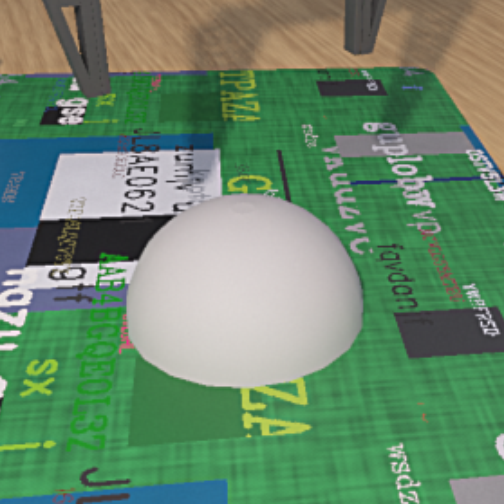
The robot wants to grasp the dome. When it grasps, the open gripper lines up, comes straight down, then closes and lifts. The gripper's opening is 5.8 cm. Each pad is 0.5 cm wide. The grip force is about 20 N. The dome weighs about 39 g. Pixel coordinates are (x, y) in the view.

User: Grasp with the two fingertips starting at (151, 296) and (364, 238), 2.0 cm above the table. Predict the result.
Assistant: It slips out of the fingers as they lift.
